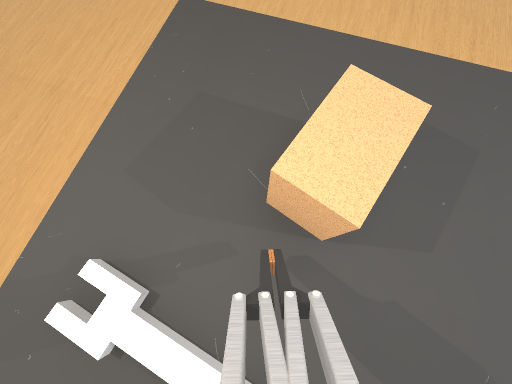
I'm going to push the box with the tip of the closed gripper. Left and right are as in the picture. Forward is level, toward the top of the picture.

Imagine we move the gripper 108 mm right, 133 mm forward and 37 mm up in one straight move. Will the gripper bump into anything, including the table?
Yes.
